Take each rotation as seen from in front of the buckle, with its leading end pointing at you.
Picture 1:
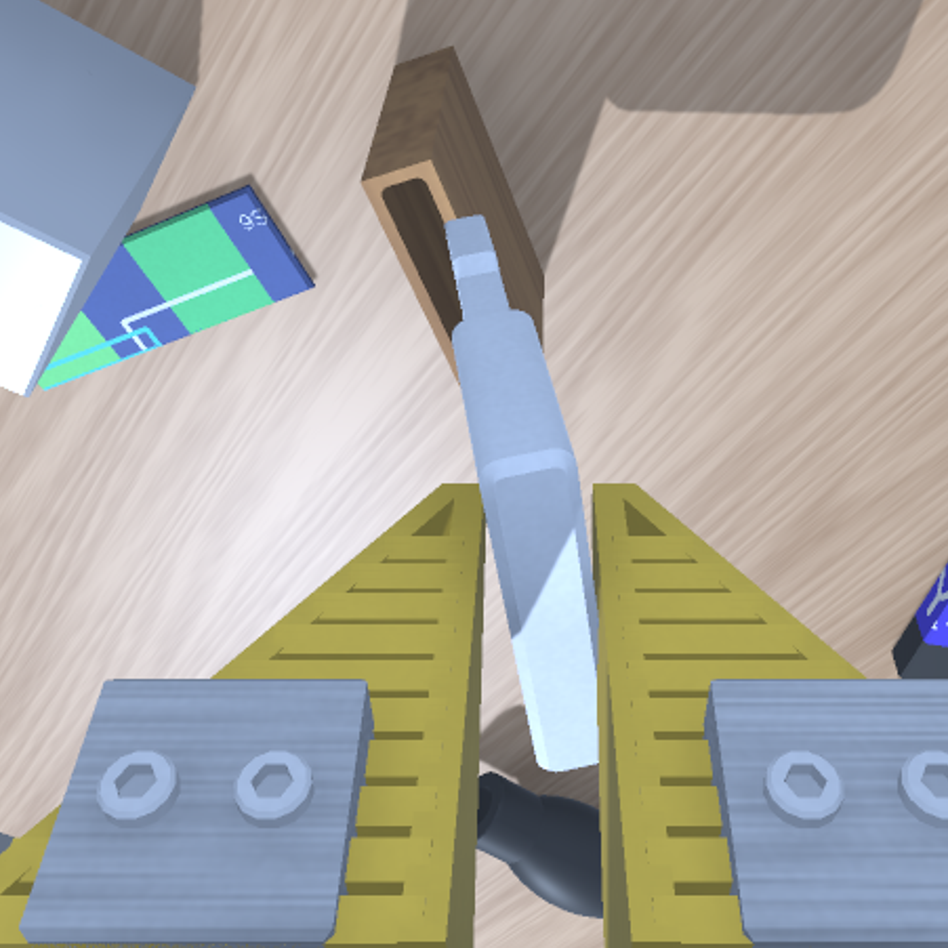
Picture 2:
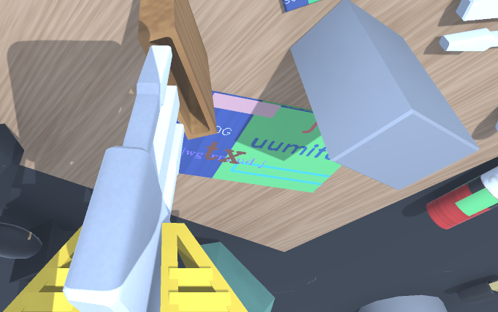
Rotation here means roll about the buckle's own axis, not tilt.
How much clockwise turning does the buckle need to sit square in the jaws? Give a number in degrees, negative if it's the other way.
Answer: -7
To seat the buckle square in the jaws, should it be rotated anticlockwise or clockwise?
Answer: anticlockwise
